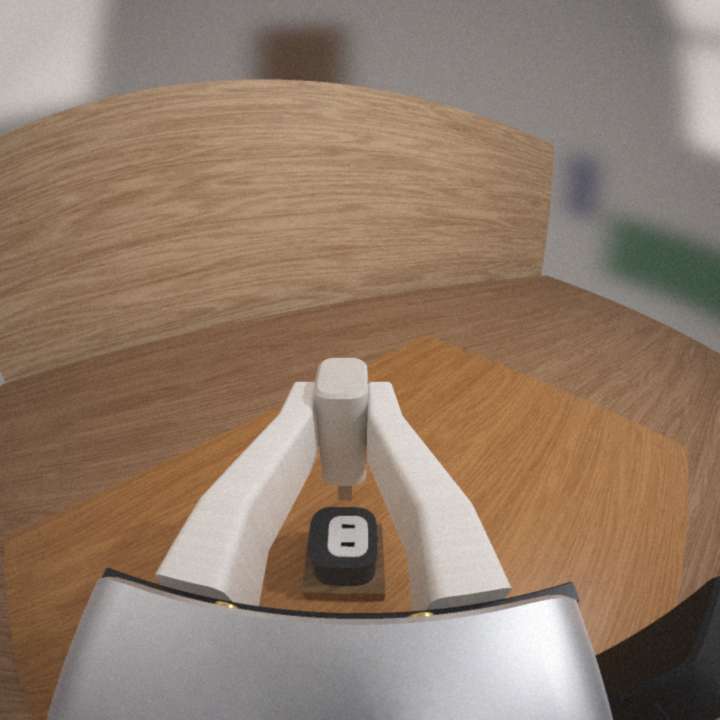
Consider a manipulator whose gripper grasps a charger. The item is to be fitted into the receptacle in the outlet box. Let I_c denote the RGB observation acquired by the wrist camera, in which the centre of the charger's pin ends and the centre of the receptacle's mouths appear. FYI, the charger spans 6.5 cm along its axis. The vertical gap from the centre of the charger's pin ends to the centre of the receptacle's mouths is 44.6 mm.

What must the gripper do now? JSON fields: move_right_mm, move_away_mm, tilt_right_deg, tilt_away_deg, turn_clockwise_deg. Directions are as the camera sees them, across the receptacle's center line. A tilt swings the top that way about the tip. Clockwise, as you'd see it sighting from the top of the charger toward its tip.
{"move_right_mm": -0.1, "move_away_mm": 0.4, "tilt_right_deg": 0, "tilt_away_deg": 0, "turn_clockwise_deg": 0}

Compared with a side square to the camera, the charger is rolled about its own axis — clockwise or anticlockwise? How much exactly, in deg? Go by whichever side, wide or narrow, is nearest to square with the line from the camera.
clockwise, 4°

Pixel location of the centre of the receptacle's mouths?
(348, 535)

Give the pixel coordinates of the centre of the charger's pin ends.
(345, 489)

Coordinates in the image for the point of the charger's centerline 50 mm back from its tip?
(342, 407)

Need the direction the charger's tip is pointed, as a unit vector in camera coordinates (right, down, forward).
[0.00, 0.87, 0.48]

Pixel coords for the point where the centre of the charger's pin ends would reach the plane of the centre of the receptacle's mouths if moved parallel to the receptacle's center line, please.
(348, 535)
